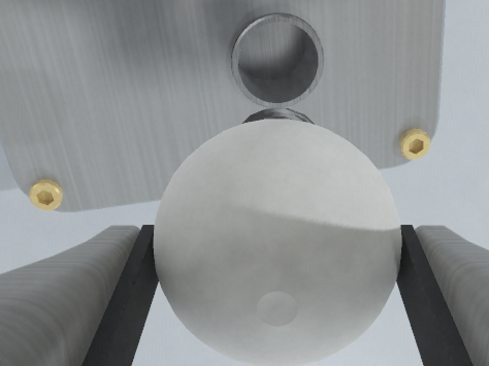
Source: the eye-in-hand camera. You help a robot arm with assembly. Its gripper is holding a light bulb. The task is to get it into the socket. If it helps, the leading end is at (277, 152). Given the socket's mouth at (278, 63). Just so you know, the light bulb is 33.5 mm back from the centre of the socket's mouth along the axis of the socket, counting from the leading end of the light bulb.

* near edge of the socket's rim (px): (264, 24)
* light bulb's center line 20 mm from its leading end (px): (277, 207)
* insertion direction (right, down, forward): [-0.13, -0.56, 0.82]
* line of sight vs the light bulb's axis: 19°
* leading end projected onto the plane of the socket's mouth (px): (254, 79)
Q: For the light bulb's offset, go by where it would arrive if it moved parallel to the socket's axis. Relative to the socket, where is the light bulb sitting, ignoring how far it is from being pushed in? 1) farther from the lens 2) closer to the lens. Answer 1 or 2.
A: 1
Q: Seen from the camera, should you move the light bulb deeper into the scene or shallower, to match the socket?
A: Shallower
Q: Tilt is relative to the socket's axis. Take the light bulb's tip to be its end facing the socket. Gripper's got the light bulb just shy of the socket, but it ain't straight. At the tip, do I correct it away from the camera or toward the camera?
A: Toward
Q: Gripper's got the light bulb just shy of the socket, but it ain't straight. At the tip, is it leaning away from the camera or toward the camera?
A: Away
